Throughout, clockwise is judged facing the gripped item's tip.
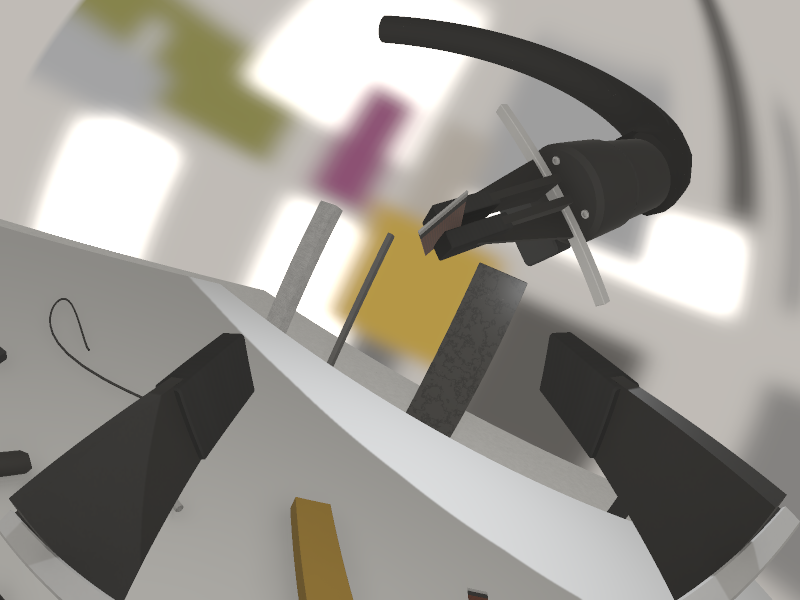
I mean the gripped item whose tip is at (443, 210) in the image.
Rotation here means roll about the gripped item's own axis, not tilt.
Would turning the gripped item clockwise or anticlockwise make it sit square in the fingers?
clockwise
